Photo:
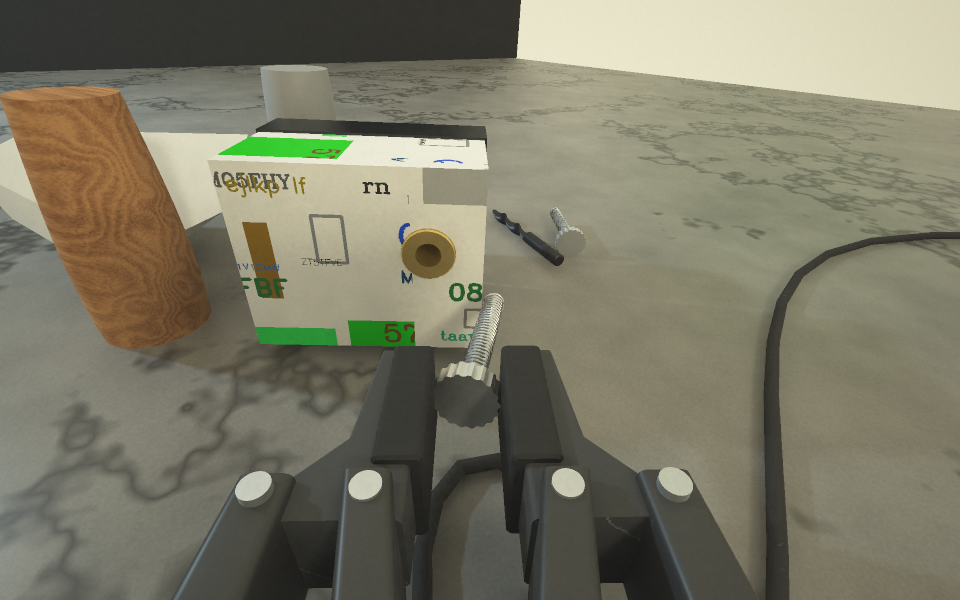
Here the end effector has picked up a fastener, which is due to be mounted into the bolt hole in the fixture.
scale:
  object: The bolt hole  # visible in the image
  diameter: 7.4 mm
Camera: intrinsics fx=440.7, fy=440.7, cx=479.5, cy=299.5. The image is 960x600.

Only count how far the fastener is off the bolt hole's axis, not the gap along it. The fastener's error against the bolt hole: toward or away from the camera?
Away
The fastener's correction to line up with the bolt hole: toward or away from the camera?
Toward
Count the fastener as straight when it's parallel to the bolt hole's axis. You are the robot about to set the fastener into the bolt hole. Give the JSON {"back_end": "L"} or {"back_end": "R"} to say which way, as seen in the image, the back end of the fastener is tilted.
{"back_end": "L"}
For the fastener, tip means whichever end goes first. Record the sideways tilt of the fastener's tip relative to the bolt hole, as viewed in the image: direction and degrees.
Right, 11°
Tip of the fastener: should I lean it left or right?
Left.
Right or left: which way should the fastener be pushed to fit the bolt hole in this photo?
It should be pushed to the left.
